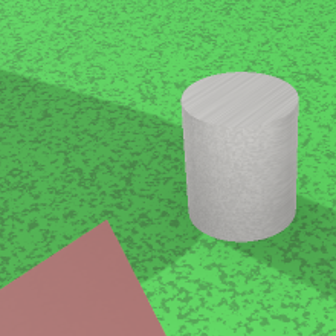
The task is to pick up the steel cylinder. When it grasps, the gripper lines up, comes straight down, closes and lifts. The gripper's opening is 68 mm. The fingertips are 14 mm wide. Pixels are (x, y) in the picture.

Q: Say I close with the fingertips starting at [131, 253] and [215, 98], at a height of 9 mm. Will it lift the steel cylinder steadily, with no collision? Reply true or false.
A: false
